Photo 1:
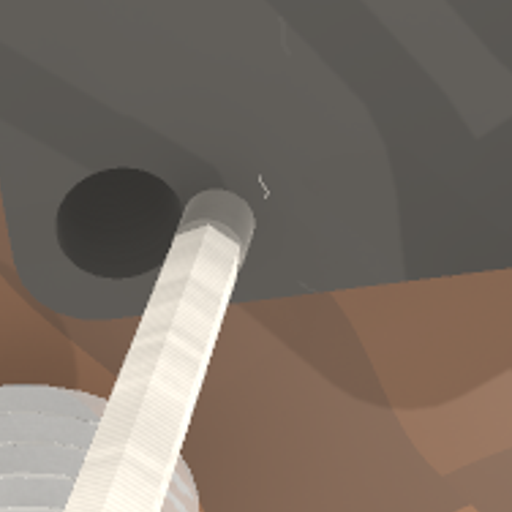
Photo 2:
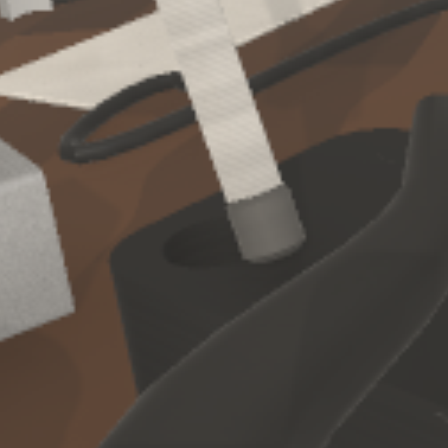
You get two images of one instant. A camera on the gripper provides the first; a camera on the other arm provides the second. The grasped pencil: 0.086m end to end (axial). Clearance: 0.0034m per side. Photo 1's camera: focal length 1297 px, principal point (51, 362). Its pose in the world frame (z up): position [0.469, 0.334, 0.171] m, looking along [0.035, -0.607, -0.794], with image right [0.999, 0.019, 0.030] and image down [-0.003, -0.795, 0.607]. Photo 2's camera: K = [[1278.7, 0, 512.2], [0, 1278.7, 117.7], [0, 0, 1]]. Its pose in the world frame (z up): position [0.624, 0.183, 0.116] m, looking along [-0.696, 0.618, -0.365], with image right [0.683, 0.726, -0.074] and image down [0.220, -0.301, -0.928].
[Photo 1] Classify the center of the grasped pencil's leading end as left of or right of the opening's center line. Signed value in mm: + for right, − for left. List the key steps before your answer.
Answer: Leading end at (220, 216), opening at (119, 224)
Gap along the axis ≈ 1.1 mm
Pushed straight in, it lands at (219, 211)
Its miss has a component of 100.2 px right
Scale that way ≈ 8.7 px/mm
Offset = 100.2 / 8.7 = 11.5 mm
So: 11.5
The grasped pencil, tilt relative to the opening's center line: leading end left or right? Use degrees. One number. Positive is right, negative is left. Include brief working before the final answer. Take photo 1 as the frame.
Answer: Leading end at (220, 216)
30 mm back along its center line: (163, 373)
If it were straight, that would be at (262, 377)
The difference has a component of 96.2 px left
At about 10.4 px/mm, that's 96.2 / 10.4 = 9.2 mm
Its rear end leans asin(9.2 / 30) = 18° that way, so its leading end points right
So: 18
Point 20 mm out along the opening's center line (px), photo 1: (133, 325)
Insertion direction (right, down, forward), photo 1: [-0.03, -0.61, 0.79]
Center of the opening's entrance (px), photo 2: (219, 241)
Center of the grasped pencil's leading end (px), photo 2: (277, 254)
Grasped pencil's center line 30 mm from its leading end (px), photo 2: (198, 30)
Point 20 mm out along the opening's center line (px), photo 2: (194, 101)
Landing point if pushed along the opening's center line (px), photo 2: (278, 261)
